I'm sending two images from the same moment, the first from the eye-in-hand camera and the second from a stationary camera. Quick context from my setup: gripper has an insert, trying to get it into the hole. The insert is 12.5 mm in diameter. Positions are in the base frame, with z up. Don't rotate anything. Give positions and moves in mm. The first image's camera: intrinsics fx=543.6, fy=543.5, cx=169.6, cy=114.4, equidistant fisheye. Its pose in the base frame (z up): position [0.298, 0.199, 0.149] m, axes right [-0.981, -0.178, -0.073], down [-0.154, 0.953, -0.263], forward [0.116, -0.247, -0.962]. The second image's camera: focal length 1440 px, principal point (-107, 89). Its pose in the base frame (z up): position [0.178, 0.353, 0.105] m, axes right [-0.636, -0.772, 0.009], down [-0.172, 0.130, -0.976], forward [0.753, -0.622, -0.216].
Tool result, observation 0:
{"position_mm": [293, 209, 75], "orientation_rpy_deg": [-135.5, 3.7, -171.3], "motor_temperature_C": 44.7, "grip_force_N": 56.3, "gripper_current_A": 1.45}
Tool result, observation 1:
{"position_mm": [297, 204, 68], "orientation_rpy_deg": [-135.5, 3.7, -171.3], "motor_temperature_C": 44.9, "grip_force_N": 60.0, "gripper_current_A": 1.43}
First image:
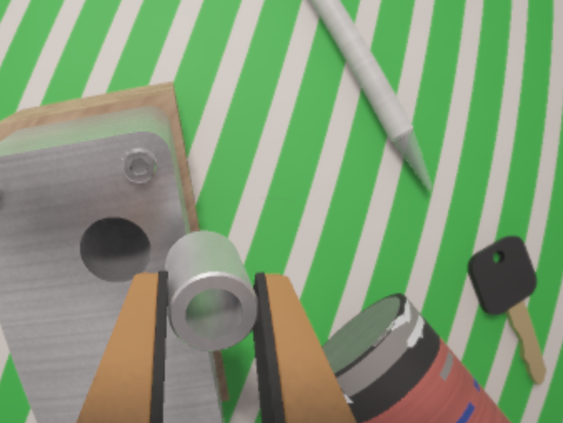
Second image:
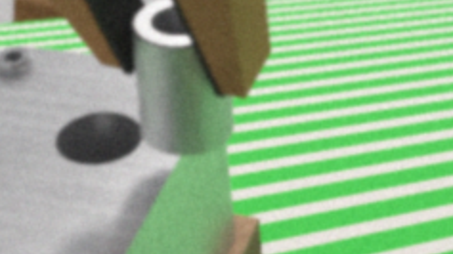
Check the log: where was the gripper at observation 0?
[293, 209, 75]
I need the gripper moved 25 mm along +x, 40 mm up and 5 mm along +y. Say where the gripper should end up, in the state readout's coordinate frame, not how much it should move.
[322, 209, 108]
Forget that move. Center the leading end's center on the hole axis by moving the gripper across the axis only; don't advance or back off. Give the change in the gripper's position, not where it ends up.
[15, 3, 1]
